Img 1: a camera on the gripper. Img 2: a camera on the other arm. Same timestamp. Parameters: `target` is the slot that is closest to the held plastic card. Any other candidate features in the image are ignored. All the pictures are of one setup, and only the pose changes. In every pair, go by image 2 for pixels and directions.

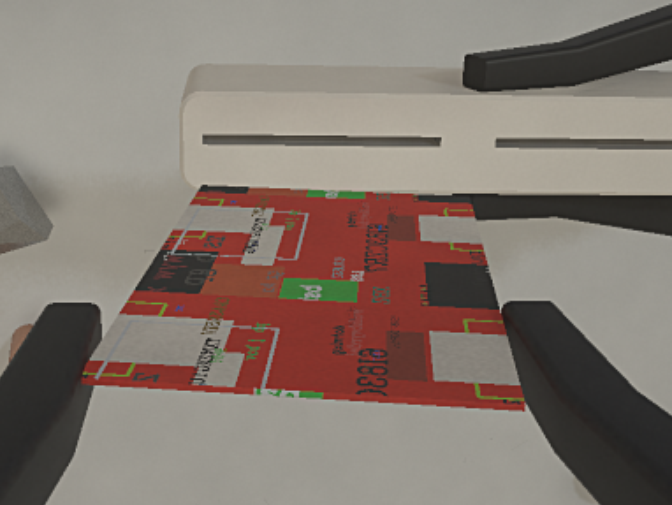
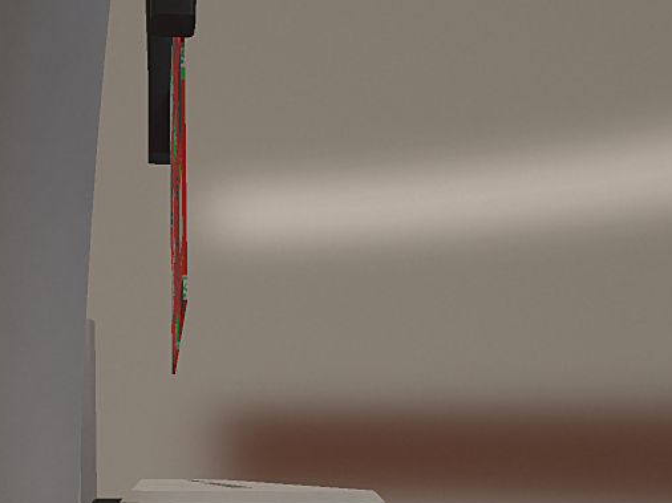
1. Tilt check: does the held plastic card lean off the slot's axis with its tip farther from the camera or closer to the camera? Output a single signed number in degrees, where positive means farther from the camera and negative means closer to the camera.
-8
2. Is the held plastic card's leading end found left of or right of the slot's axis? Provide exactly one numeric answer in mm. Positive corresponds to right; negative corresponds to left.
-2.9
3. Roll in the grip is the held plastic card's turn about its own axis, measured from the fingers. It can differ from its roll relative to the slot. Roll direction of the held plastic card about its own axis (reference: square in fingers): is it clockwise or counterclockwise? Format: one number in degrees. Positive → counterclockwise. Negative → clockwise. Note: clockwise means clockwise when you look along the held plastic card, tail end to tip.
0
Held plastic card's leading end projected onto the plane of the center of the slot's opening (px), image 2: (178, 480)

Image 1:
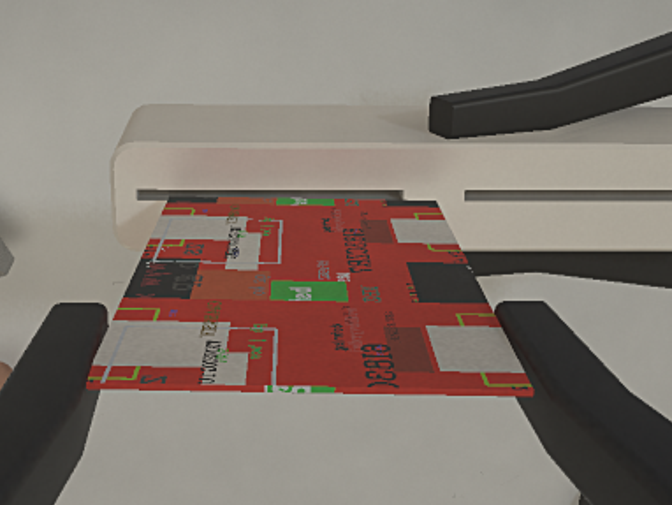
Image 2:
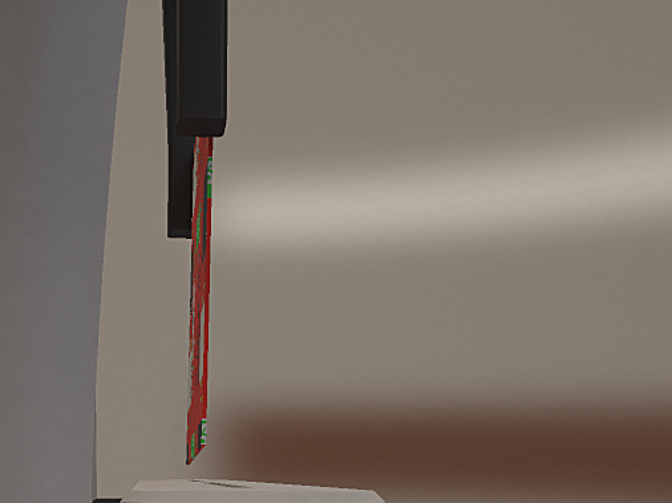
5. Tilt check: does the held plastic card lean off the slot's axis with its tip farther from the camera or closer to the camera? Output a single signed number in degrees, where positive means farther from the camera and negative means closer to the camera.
-3
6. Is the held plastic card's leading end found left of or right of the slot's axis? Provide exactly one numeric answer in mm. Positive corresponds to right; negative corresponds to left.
1.0
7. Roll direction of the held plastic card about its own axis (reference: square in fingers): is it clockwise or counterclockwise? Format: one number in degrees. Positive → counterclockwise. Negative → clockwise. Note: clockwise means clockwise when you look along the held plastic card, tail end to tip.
0
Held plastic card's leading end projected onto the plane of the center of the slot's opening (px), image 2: (194, 480)

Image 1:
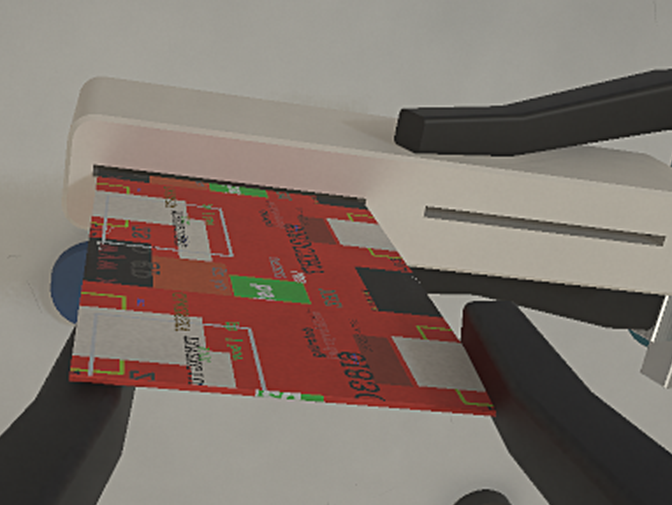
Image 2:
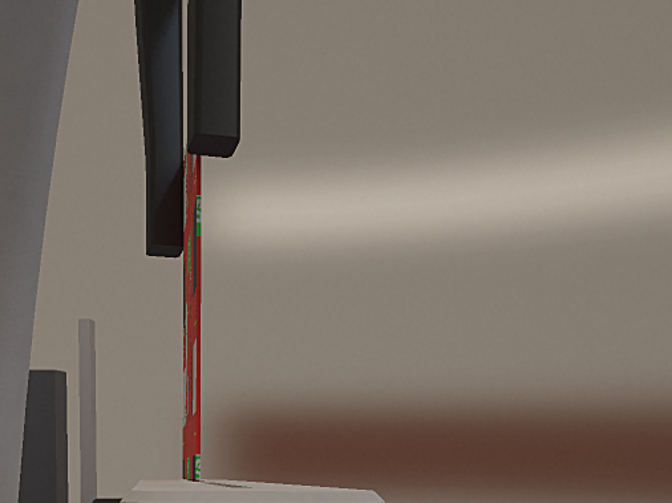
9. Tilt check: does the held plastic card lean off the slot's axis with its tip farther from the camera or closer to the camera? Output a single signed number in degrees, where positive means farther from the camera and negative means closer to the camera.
0
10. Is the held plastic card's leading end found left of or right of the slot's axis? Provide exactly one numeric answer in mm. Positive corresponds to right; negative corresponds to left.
0.0
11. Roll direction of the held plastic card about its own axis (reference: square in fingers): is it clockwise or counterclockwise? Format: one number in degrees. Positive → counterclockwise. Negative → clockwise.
-9
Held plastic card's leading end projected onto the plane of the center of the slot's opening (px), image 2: (190, 480)

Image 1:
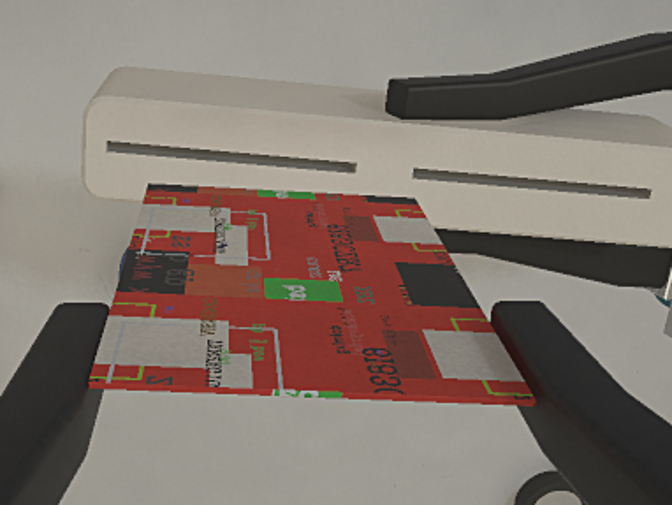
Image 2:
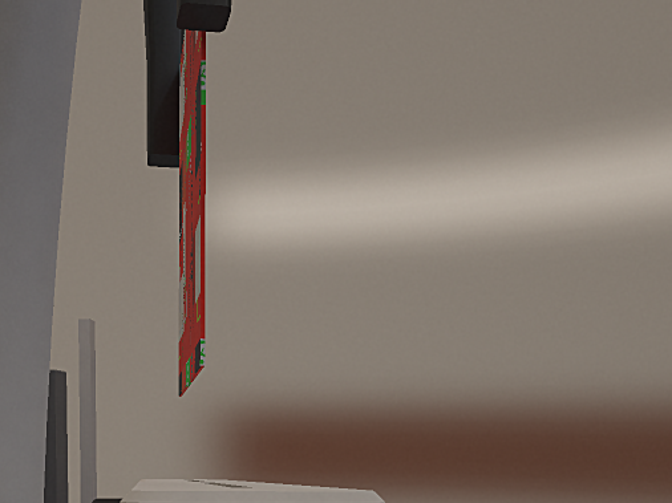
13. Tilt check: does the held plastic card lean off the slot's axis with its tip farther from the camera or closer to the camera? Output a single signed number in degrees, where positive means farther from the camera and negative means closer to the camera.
0
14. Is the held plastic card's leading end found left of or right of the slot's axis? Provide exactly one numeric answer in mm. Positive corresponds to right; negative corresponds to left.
-0.2
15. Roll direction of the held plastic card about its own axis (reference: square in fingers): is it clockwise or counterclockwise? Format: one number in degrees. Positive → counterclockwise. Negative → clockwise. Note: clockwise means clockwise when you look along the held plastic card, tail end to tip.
-3
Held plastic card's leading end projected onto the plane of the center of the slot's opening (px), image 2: (189, 480)

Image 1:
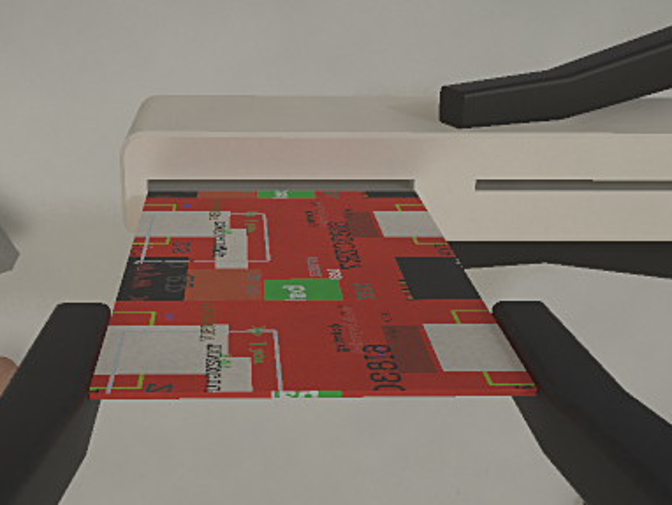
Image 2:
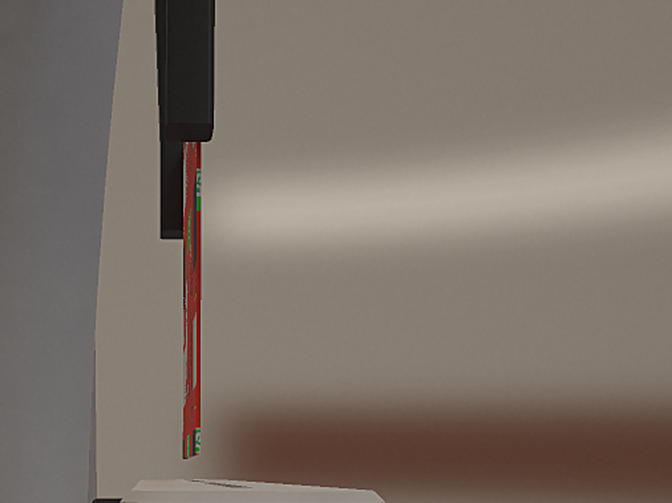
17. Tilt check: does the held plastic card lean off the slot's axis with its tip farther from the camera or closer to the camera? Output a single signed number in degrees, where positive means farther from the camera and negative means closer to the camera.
0
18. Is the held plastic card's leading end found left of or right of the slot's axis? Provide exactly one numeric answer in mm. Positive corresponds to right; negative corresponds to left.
0.0
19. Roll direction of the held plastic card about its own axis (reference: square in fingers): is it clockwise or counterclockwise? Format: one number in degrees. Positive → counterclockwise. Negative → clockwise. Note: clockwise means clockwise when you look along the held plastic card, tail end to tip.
0
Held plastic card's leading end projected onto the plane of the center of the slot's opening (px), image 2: (190, 480)
